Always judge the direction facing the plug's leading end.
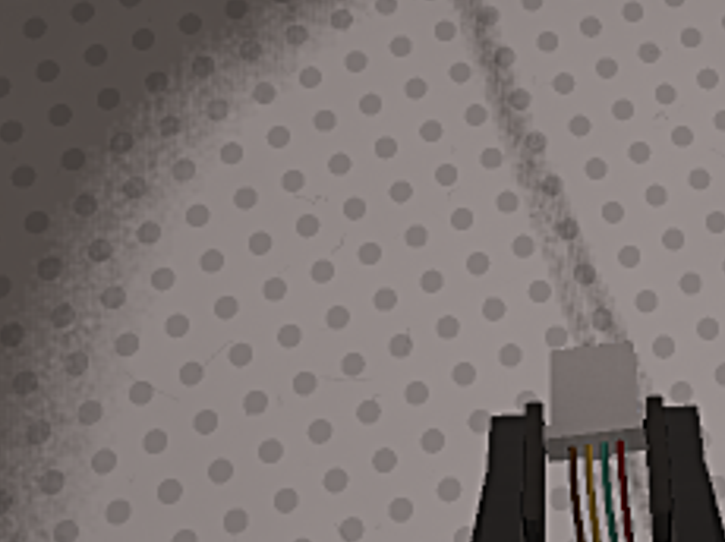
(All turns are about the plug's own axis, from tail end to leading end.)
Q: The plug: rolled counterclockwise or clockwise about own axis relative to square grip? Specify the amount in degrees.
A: clockwise, 7.0 degrees
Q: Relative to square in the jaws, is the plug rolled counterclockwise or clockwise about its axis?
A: clockwise
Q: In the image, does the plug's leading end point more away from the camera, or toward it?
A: away
